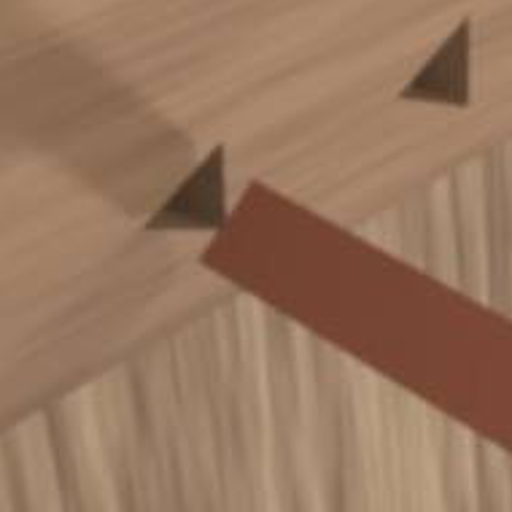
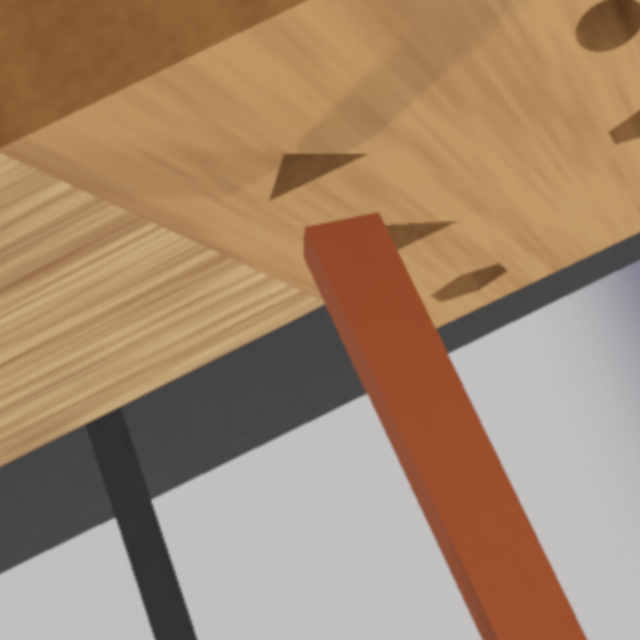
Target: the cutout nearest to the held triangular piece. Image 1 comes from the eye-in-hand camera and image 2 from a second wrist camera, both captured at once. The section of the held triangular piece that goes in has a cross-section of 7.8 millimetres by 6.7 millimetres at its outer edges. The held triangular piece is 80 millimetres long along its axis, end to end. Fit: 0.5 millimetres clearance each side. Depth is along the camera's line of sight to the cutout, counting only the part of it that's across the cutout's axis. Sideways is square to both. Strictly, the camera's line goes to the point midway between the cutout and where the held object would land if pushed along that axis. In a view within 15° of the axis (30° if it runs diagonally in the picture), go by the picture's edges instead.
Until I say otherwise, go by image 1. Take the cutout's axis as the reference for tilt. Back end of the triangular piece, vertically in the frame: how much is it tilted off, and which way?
3°, up
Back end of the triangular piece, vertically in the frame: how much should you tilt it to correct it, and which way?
3°, down
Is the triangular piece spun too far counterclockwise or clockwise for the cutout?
Counterclockwise
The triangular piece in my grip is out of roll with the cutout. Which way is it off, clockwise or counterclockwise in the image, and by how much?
Counterclockwise, by 9°.
